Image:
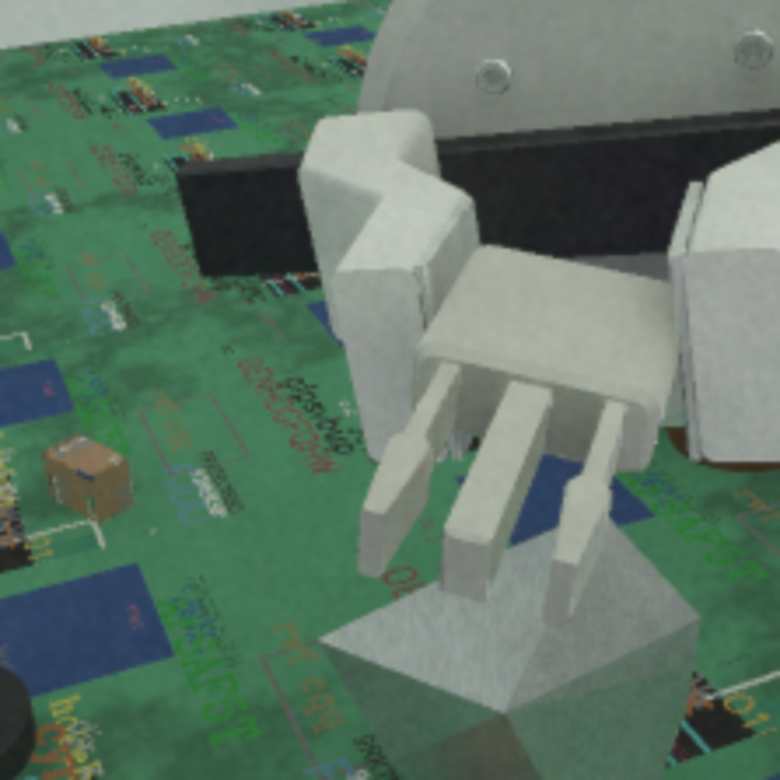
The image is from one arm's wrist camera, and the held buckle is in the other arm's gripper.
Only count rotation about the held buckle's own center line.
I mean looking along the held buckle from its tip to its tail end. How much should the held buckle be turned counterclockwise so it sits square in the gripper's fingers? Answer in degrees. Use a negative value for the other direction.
16
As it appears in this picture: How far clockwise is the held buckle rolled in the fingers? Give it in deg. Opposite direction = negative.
16
